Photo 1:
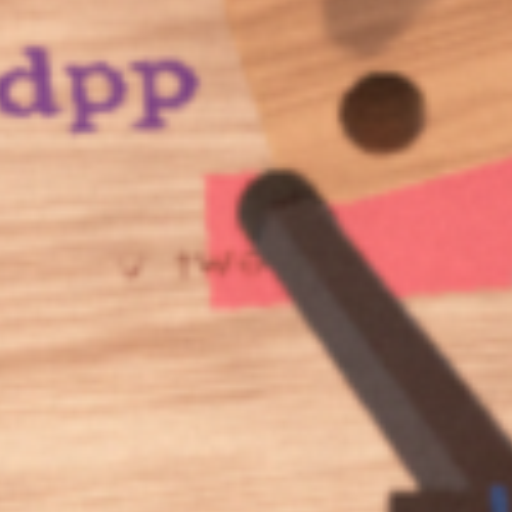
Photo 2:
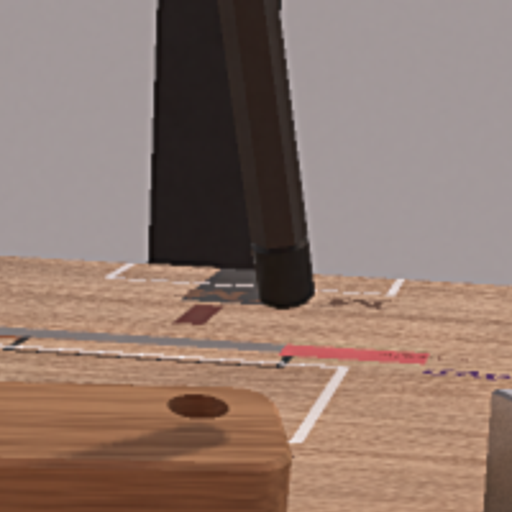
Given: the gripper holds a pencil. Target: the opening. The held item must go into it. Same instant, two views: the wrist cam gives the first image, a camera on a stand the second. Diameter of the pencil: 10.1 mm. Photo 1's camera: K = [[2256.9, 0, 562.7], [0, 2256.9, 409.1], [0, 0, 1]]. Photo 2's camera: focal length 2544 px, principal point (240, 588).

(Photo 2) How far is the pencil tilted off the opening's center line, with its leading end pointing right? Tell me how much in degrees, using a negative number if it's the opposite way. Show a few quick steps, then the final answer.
Leading end at (287, 300)
50 mm back along its center line: (251, 27)
If it were straight, that would be at (311, 22)
The difference has a component of 59.2 px left
At about 5.93 px/mm, that's 59.2 / 5.93 = 10.0 mm
Its rear end leans asin(10.0 / 50) = 12° that way, so its leading end points right
Answer: 12

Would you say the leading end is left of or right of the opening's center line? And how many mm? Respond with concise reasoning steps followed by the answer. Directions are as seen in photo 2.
Leading end at (287, 300), opening at (198, 406)
Gap along the axis ≈ 21.3 mm
Pushed straight in, it lands at (278, 410)
Its miss has a component of 80.2 px right
Scale that way ≈ 5.51 px/mm
Offset = 80.2 / 5.51 = 14.6 mm
Answer: 14.6 mm right

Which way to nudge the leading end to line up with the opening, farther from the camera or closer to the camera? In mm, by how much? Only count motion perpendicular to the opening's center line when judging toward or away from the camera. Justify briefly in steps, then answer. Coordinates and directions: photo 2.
Photo 2: leading end at (287, 300), opening at (198, 406)
Photo 1: leading end at (276, 207), opening at (383, 113)
Let g be the gap along the axis, d the offset away from photo 2's camera, and s the offset to the right in photo 2
s ≈ 14.6 mm
In photo 2 it looks 20.0 mm out along the axis: 0.92 g + 0.39 d - 0.01 s = 20.0
In photo 1 it looks 7.9 mm out along the axis: 0.36 g + 0.93 d - 0.07 s = 7.9
Solving: g = 21.3 mm, d = 1.3 mm
Answer: 1.3 mm closer

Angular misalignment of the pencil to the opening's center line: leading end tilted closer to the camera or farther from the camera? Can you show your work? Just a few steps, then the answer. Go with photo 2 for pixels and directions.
If it were straight, the pencil would be seen about 70° from end-on
It's seen about 67° from end-on
Its rear end leans 70 - 67 = 3° closer to the camera, so its leading end points farther from the camera
Answer: Farther
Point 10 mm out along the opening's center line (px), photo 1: (390, 143)
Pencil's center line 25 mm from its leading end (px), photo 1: (329, 279)
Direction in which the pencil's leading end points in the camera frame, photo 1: [-0.34, -0.39, 0.86]
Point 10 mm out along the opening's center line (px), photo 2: (201, 355)
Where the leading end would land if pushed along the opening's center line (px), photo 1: (269, 139)

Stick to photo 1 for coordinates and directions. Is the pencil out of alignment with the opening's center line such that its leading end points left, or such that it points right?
Left
